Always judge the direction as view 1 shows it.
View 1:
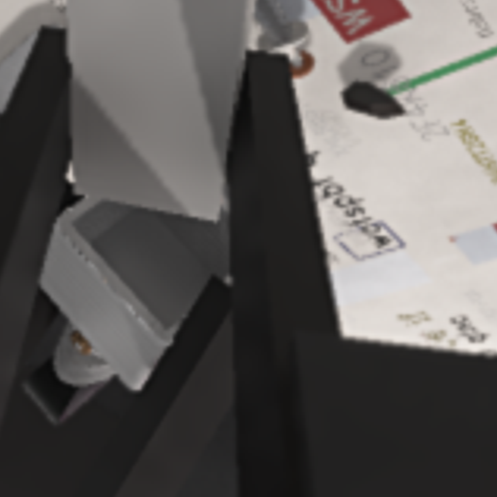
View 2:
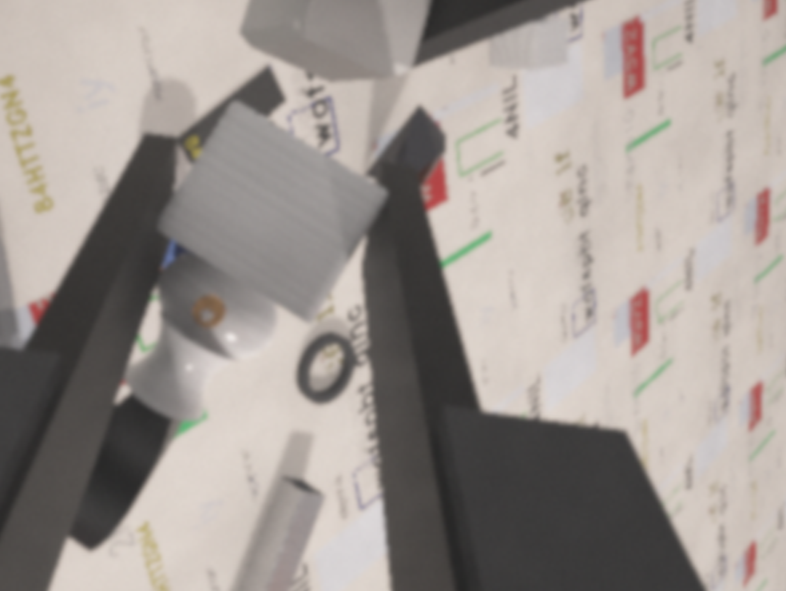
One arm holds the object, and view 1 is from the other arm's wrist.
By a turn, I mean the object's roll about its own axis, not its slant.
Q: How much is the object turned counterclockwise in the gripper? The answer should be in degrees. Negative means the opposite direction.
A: -1
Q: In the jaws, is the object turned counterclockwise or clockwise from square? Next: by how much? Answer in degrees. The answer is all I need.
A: Clockwise, 1°
